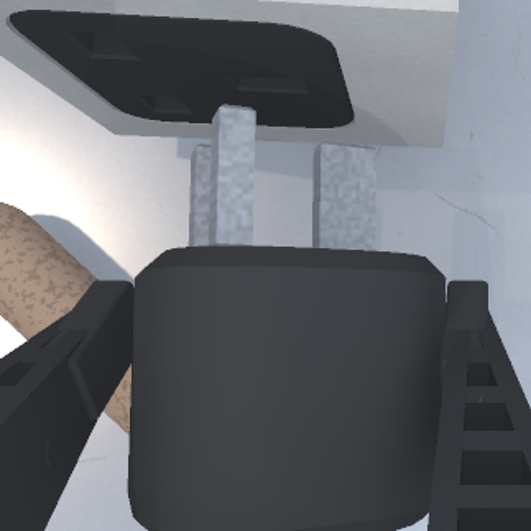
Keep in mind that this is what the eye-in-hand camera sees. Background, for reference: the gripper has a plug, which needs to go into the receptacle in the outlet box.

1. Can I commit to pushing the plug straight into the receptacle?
Not yet. Turn the plug 22° counterclockwise, as seen from its back end. Shift the plug 10.8 mm left and 1.4 mm towards the camera. Then guide it straight in.

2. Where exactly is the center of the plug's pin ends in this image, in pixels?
[292, 140]

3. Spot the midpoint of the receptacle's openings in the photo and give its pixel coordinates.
[210, 82]

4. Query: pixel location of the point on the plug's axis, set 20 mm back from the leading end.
[289, 284]

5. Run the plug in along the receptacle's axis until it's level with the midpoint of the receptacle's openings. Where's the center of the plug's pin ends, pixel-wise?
[294, 95]

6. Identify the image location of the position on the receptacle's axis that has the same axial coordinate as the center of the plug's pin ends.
[208, 129]
